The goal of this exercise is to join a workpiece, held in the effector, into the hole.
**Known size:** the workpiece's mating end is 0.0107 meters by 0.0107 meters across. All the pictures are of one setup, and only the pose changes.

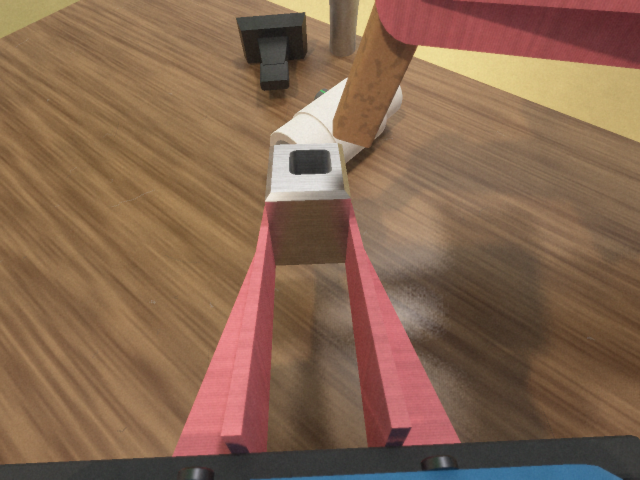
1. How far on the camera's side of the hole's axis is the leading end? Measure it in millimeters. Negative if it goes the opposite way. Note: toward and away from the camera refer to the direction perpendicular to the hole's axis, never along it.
-1.0
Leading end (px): (351, 133)
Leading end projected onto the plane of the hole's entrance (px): (349, 160)

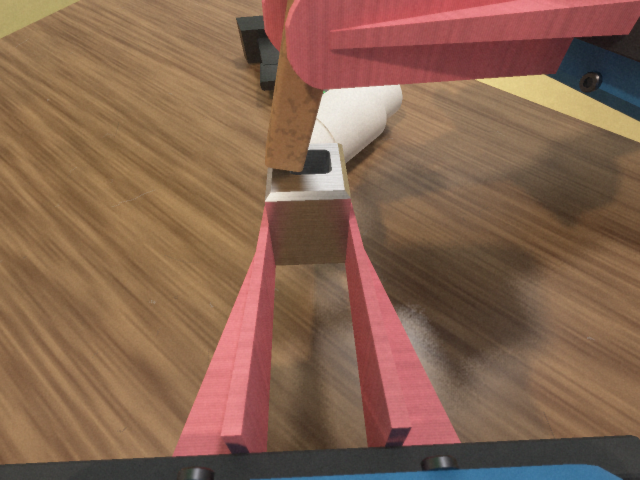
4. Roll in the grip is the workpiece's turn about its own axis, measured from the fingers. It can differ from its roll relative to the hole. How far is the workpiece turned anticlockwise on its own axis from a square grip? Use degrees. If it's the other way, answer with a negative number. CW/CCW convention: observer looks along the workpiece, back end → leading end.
-15.6
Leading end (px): (284, 157)
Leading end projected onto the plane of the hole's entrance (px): (284, 162)

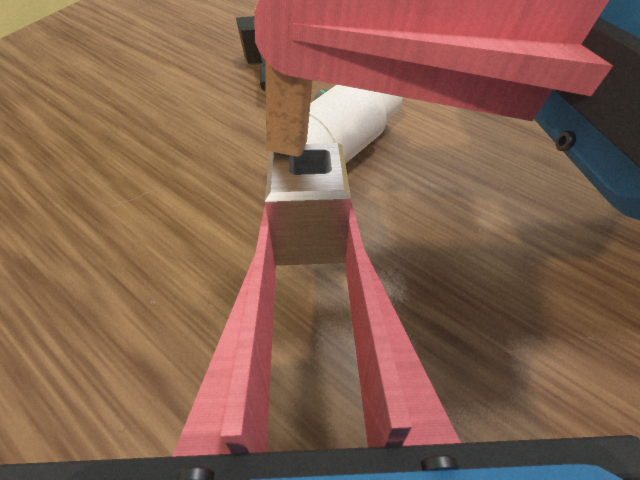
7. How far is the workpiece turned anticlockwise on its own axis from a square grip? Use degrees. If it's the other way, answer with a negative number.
-13.2
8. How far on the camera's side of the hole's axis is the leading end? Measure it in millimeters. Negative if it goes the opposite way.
-7.9
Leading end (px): (287, 144)
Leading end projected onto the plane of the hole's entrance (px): (287, 147)

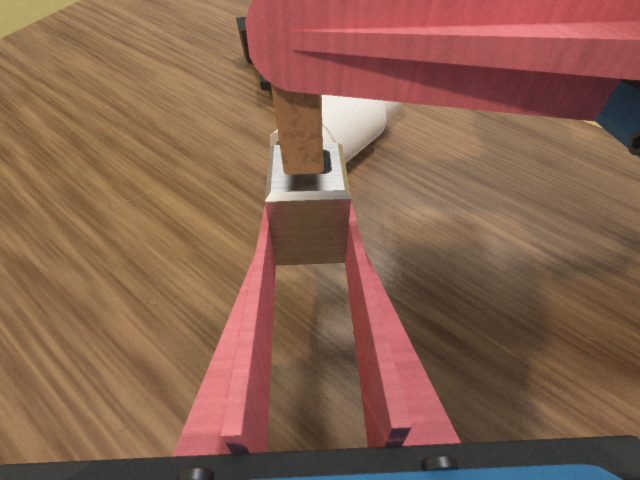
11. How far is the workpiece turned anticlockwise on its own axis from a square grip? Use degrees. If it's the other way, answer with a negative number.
-0.1
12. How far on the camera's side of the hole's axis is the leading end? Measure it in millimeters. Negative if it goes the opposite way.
5.0
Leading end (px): (303, 161)
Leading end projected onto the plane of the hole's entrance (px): (303, 172)

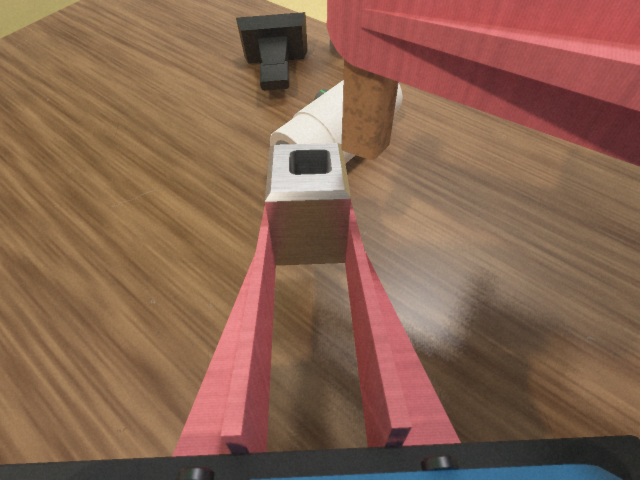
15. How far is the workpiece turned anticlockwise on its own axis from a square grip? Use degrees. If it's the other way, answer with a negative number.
-3.6
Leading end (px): (365, 146)
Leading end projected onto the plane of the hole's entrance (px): (363, 161)

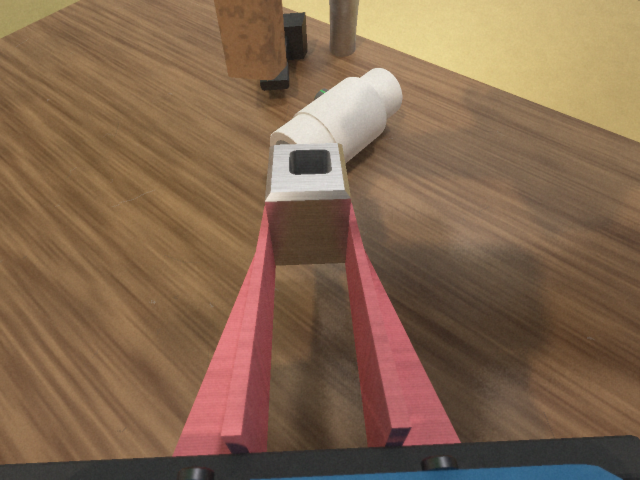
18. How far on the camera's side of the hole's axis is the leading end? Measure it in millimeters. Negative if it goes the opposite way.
3.1
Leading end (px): (258, 70)
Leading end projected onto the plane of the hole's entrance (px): (271, 170)

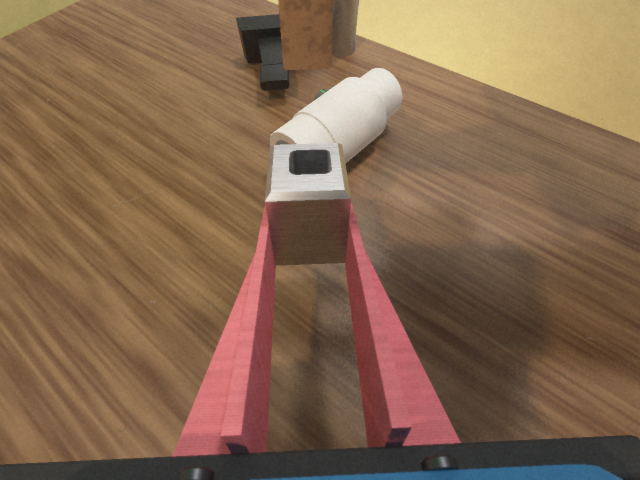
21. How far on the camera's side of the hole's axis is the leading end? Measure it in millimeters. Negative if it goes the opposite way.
0.0
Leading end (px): (307, 60)
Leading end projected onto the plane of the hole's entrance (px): (310, 161)
